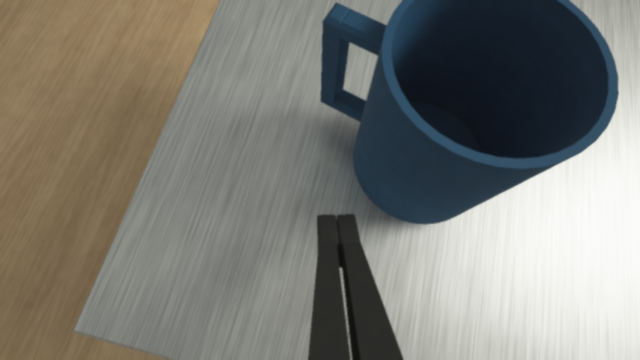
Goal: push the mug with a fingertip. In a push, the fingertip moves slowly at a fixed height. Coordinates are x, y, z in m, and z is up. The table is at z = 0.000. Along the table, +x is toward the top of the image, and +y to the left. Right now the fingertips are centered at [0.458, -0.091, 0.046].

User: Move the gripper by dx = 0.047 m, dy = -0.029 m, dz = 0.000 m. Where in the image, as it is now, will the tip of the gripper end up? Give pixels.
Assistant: [390, 135]

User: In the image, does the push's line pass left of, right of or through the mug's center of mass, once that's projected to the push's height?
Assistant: Left of it

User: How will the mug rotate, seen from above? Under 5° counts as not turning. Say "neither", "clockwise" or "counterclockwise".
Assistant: clockwise

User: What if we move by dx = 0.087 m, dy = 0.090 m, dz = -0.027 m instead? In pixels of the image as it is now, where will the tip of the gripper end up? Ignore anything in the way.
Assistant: [186, 94]
